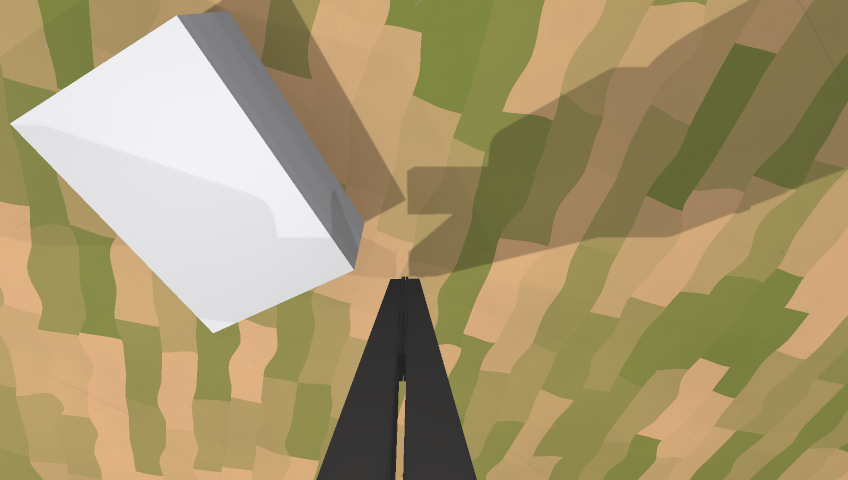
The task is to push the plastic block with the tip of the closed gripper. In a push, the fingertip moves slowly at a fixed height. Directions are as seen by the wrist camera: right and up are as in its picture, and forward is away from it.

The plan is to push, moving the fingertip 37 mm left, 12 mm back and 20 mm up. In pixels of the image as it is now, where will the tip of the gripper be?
(296, 234)

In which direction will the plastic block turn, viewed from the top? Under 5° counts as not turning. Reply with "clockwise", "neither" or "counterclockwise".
neither
